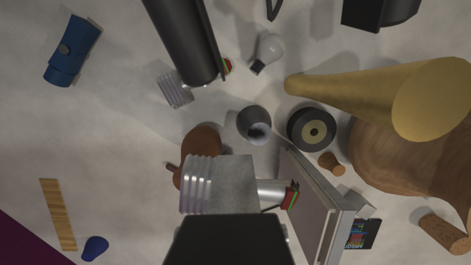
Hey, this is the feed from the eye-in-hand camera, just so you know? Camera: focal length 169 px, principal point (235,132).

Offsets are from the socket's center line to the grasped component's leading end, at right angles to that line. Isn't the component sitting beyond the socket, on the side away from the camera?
No
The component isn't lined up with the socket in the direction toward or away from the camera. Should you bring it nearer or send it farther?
Farther
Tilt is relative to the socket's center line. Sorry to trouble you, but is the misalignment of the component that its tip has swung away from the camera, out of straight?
Yes
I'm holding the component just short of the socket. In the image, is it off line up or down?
down
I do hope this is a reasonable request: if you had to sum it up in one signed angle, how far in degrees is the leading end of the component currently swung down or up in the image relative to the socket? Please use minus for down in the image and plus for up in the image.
-3°
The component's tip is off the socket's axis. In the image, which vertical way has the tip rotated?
Down
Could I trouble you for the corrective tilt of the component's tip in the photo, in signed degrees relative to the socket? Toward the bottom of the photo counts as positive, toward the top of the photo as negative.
-3°
